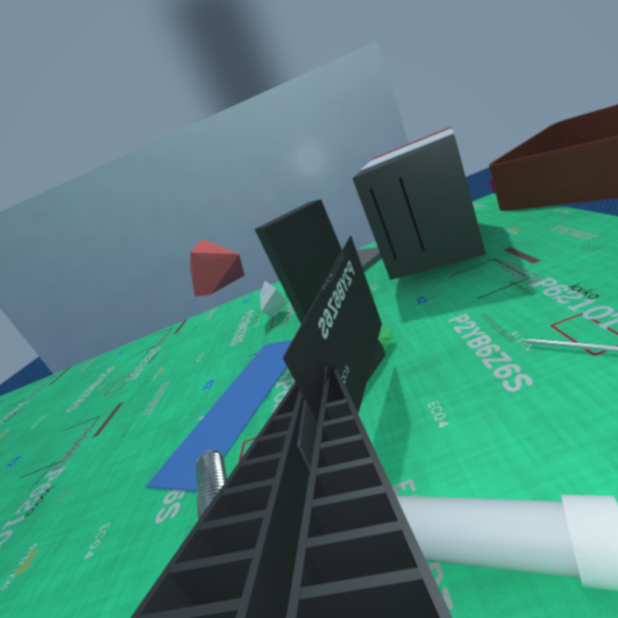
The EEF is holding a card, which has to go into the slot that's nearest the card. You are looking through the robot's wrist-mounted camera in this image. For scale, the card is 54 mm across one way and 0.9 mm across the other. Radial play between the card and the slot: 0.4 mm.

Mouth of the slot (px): (383,225)
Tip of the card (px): (367,282)
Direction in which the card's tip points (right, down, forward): [0.26, -0.54, 0.80]
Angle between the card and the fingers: 18°
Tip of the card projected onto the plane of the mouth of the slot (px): (387,232)
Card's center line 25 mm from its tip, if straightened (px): (357,305)

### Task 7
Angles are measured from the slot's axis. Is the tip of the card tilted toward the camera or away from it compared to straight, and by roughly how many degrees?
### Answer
Toward the camera, 7°

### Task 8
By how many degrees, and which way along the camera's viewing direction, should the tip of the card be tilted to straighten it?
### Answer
7° away from the camera

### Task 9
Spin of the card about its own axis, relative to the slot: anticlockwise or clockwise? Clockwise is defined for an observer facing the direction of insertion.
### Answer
Clockwise

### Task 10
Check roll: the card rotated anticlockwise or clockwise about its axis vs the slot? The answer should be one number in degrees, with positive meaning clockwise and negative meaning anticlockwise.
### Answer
+4

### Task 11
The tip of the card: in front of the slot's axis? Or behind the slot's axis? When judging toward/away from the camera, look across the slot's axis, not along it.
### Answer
Behind

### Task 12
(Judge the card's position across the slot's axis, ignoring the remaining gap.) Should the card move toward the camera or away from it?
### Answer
toward
